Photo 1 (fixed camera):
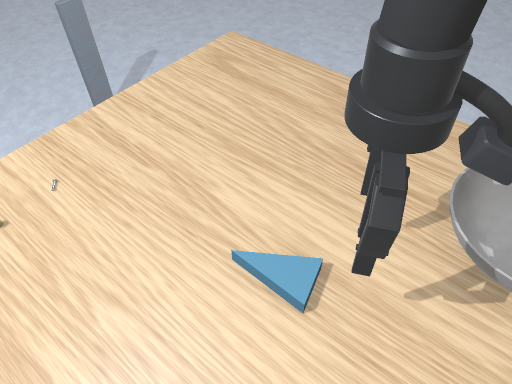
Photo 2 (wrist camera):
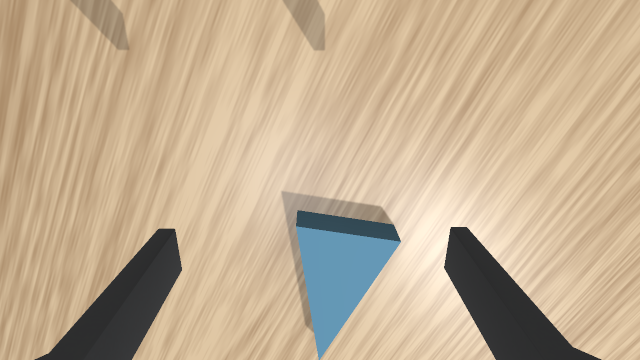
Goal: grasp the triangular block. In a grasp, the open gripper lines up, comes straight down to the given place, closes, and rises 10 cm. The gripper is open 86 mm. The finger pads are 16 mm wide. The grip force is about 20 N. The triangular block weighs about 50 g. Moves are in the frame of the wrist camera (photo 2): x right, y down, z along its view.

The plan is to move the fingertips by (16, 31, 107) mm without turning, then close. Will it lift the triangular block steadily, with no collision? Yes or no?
Yes

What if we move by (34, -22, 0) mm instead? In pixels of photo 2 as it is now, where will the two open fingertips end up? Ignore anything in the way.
(285, 180) and (552, 179)

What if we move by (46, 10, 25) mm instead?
(322, 264) and (542, 262)

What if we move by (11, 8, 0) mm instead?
(214, 274) and (482, 271)

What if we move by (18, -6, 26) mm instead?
(251, 221) and (470, 220)
